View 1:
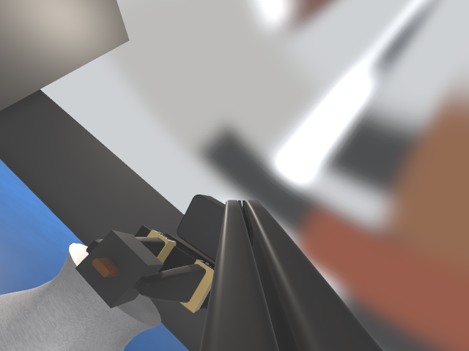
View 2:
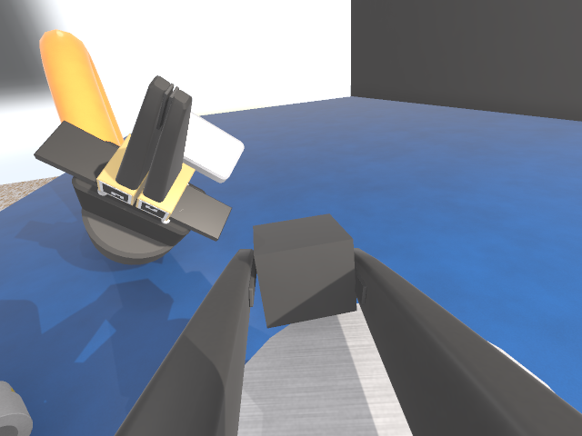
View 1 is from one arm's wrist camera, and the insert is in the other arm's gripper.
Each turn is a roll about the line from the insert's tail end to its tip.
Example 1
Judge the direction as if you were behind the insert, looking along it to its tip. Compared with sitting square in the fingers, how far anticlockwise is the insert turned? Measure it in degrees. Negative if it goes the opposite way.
8
